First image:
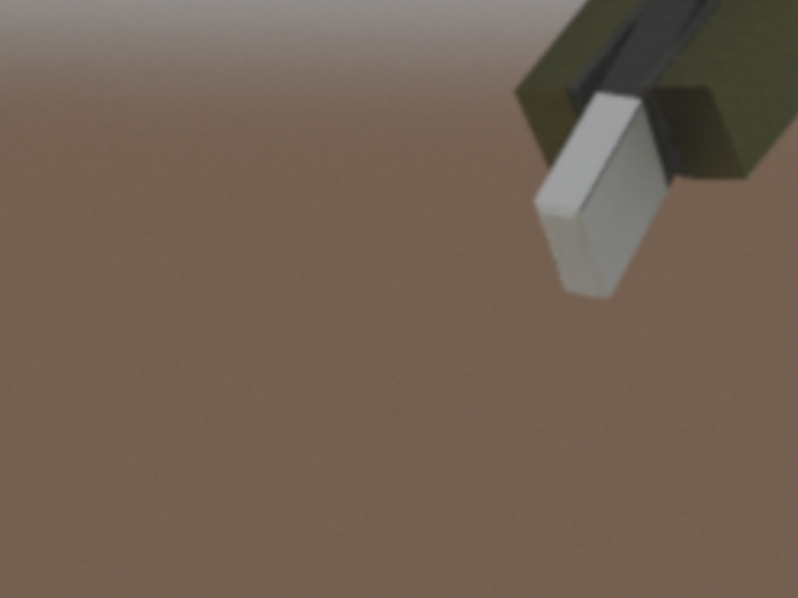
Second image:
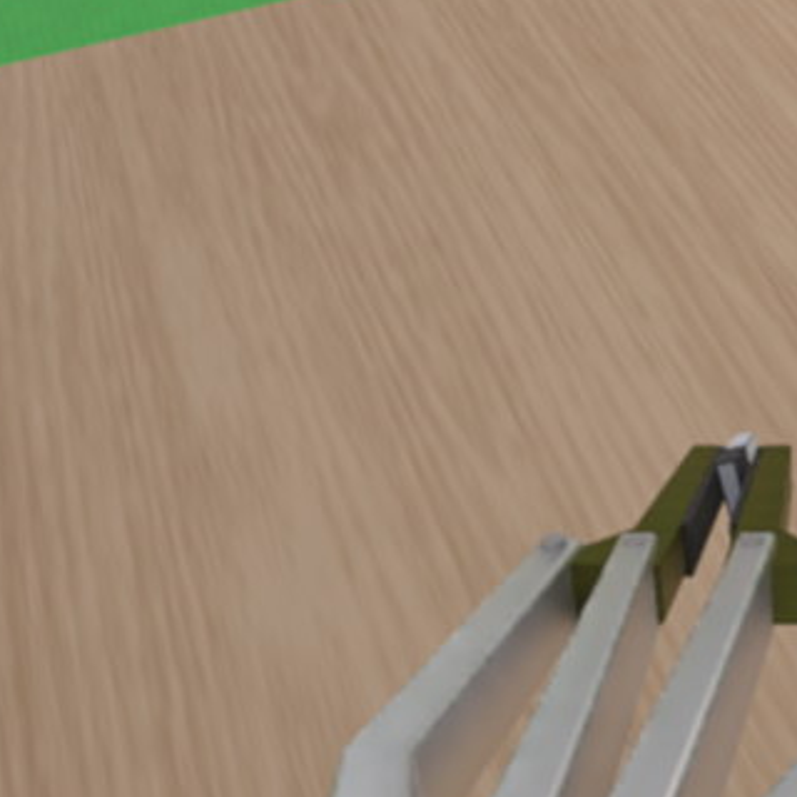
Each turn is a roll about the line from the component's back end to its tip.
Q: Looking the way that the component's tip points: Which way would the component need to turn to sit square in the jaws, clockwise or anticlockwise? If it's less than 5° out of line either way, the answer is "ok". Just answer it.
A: Clockwise

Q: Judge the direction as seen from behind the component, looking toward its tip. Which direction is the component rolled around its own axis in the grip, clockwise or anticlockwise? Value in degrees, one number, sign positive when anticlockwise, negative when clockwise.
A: 13.2

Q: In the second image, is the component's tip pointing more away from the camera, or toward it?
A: Away
